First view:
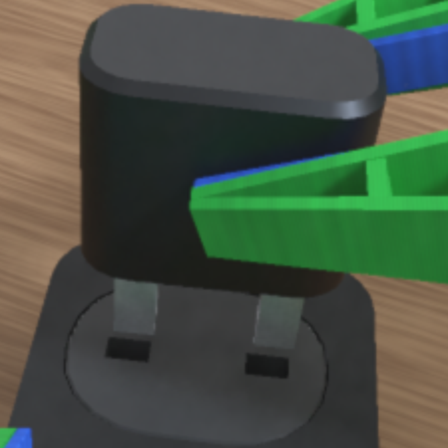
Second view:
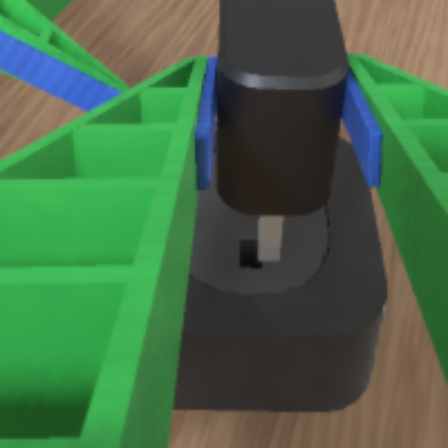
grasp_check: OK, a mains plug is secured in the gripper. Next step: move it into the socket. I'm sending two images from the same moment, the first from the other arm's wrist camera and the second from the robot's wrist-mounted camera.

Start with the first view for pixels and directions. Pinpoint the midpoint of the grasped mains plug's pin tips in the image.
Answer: (204, 333)
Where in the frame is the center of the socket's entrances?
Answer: (197, 357)
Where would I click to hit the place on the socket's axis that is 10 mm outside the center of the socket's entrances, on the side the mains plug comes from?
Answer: (202, 313)
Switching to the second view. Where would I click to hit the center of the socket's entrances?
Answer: (251, 211)
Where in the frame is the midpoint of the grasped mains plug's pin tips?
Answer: (266, 207)
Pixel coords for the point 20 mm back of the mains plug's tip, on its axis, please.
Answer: (271, 138)
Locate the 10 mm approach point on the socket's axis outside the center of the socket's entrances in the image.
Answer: (251, 179)
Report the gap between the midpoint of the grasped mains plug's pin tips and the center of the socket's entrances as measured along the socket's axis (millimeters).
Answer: 2
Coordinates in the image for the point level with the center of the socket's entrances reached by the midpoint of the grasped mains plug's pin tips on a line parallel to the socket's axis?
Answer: (266, 214)
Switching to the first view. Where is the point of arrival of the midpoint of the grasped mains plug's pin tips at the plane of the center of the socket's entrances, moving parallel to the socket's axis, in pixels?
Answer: (203, 343)
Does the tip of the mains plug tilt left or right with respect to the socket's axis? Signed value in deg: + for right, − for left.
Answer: 0
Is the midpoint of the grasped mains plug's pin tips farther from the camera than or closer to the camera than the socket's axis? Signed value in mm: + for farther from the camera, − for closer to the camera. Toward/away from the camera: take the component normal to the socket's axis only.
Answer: 3
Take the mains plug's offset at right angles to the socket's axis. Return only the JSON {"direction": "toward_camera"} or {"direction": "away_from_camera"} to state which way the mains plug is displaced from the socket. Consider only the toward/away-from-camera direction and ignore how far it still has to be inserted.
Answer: {"direction": "away_from_camera"}
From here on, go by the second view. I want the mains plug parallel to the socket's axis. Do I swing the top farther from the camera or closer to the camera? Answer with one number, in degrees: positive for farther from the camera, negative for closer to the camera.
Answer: 0
